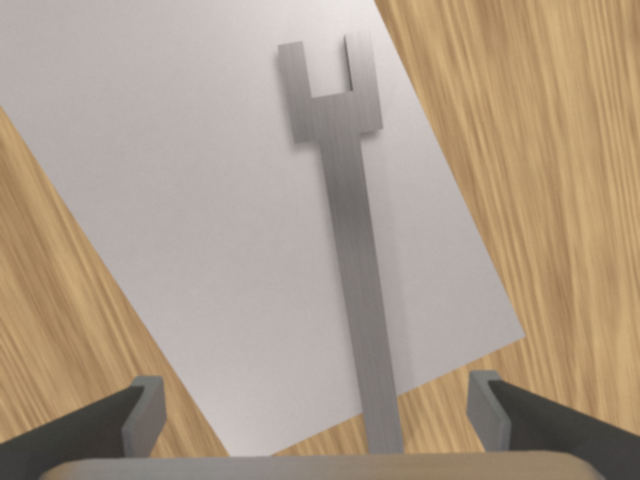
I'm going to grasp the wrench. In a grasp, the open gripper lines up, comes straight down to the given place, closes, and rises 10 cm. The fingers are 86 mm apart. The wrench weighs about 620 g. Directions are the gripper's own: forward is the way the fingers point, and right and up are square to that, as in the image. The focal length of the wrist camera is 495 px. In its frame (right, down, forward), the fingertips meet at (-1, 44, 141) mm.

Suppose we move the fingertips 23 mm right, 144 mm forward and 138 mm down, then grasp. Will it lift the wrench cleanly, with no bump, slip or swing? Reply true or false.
false

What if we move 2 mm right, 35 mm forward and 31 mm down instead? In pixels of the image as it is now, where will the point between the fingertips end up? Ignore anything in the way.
(323, 418)

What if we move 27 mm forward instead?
(316, 351)

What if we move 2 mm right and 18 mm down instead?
(324, 450)

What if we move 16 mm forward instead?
(316, 368)

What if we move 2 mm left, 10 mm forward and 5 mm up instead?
(310, 364)

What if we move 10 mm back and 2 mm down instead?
(317, 423)

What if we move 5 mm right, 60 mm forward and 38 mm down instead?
(329, 399)
